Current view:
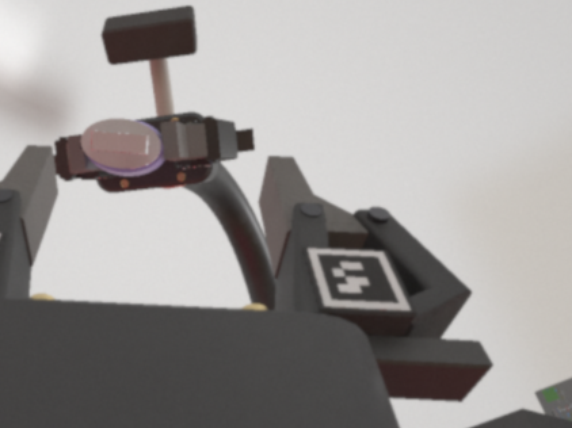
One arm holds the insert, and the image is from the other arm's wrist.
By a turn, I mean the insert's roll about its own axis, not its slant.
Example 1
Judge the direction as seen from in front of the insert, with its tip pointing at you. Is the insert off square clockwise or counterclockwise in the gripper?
Clockwise
